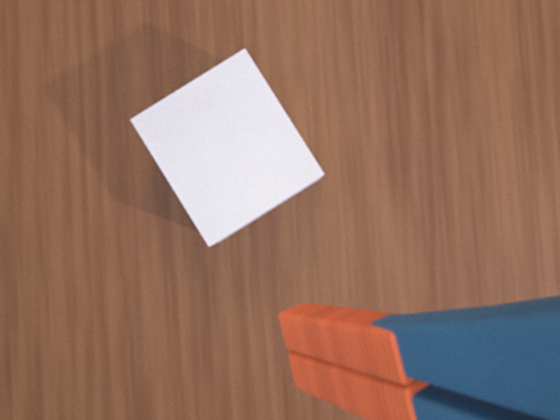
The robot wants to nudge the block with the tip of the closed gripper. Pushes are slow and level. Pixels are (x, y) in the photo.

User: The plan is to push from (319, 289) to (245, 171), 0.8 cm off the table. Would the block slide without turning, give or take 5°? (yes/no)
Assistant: yes
